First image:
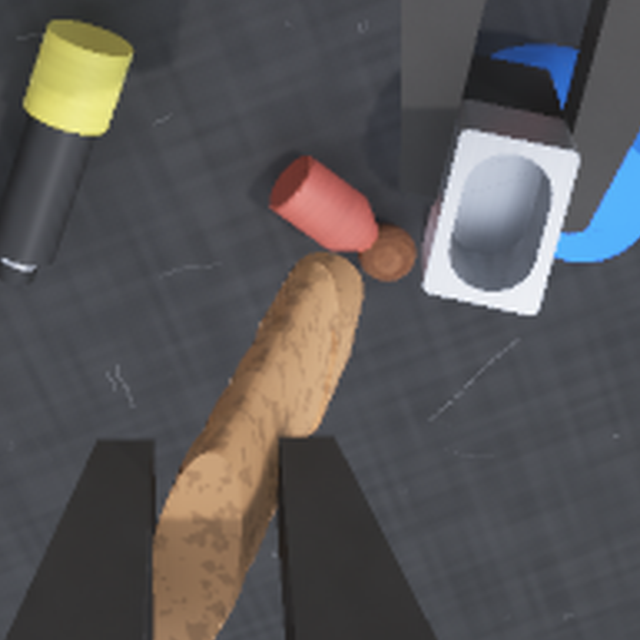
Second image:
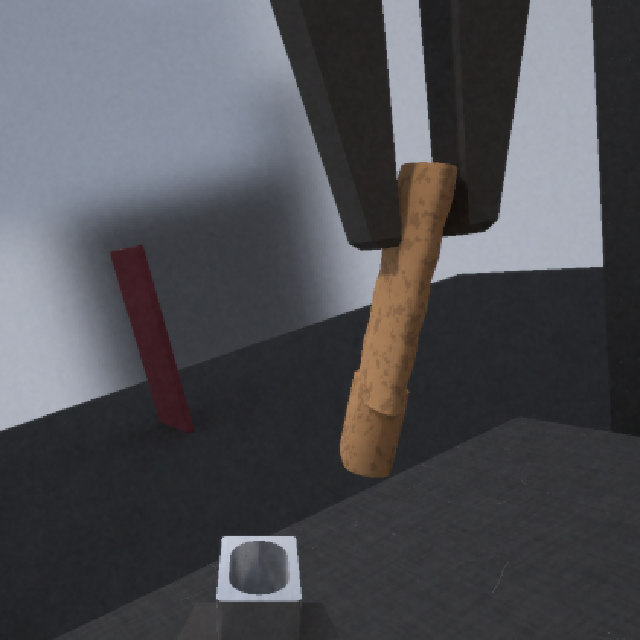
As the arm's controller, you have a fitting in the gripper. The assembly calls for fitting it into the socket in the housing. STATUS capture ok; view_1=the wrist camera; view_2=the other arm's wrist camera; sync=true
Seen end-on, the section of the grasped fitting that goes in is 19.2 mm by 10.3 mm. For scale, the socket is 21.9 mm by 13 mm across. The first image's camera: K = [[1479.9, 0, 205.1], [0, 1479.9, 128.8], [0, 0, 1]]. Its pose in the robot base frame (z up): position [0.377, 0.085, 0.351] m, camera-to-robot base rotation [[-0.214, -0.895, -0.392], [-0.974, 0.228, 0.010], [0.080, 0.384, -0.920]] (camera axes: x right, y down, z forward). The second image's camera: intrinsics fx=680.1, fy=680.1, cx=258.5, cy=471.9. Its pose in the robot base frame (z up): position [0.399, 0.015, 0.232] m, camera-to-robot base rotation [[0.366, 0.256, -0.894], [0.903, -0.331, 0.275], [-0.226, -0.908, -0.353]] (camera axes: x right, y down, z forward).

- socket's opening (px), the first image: (499, 223)
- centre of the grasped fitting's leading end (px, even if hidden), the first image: (321, 313)
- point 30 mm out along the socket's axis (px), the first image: (512, 307)
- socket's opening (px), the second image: (259, 566)
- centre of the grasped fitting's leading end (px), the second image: (363, 461)
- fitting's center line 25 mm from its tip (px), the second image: (387, 351)
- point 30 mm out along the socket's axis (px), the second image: (259, 439)
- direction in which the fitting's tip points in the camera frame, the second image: [-0.14, 0.92, 0.37]
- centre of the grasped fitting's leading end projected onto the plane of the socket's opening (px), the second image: (358, 540)
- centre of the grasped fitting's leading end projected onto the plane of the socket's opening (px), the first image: (329, 257)
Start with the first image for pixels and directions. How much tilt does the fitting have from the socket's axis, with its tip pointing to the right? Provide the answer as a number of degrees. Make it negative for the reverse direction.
+8.7
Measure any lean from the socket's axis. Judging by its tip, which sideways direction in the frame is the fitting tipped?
Right
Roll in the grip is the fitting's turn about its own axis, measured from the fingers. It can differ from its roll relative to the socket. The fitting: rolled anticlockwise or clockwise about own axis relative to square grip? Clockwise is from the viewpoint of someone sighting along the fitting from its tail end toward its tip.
clockwise
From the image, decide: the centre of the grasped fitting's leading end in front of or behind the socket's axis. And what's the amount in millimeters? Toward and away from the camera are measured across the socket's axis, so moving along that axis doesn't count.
behind, 6 mm
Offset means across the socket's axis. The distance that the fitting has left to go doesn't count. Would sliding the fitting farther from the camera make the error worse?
Yes
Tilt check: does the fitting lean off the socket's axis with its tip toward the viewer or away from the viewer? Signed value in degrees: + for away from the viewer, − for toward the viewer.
-0.9
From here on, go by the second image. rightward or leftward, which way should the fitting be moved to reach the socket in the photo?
leftward
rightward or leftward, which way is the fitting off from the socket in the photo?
rightward
